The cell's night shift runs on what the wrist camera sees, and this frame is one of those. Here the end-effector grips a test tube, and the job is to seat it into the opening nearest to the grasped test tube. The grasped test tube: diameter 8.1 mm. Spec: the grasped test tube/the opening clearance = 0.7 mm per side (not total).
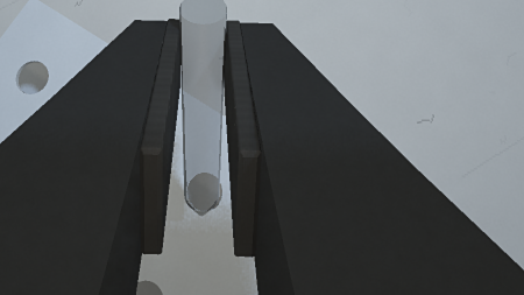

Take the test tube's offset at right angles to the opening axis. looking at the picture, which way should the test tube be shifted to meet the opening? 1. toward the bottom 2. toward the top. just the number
2
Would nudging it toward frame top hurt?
No
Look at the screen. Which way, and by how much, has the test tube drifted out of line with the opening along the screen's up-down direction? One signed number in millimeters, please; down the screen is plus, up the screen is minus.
+3.0 mm
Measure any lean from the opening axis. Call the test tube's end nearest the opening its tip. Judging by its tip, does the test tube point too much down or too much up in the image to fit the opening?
down
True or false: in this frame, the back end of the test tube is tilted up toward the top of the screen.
True
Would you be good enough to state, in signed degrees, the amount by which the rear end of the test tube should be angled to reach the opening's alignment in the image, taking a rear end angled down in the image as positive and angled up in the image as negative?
+36°
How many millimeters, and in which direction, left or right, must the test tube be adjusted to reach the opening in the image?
0.9 mm, right
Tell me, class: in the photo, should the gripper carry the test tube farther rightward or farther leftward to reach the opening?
It should carry it farther rightward.
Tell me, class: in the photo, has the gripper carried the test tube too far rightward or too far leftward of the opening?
It has carried it too far leftward.
